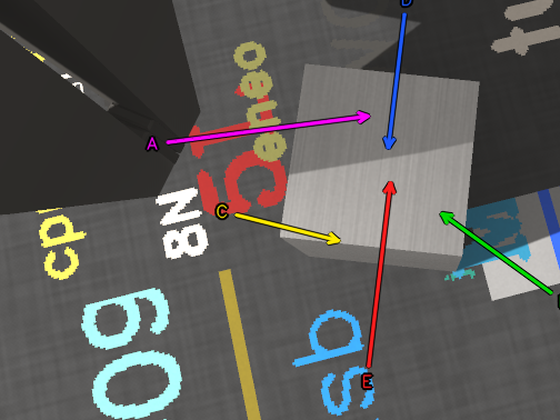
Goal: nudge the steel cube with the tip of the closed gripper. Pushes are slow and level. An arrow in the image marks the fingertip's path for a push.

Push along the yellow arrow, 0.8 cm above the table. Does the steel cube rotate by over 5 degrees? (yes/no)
yes
